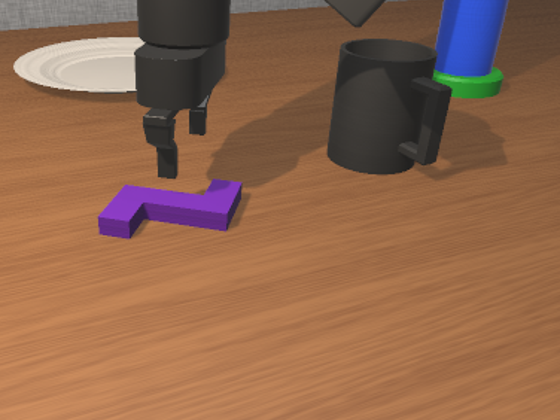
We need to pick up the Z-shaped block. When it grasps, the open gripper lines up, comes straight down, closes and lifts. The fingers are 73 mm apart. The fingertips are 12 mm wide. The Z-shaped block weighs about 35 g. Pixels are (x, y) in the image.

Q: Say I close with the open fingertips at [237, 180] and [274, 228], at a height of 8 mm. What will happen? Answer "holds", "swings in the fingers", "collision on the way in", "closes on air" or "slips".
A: slips
